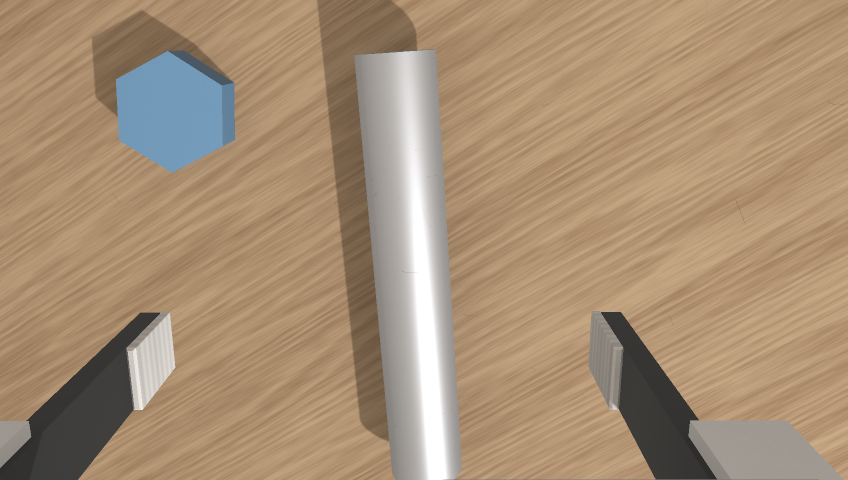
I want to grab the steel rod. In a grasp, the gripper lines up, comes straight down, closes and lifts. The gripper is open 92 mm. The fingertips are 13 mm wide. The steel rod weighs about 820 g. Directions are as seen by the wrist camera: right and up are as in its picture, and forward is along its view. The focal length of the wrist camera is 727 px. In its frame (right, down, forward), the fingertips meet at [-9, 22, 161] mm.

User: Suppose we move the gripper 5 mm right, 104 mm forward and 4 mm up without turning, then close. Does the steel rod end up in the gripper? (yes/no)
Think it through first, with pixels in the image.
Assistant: Open fingertips: [285, 288] and [538, 287]
Their height above the table: 25 mm
Way in: clear.
The fingers overlap it by 3 mm from their tips.
They meet a corner or a slope.
That's too steep for friction to hold.
Answer: no

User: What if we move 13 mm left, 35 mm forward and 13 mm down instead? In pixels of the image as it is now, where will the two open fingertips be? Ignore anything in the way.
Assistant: [167, 370] and [509, 369]

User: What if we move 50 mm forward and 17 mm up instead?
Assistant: [232, 255] and [550, 255]
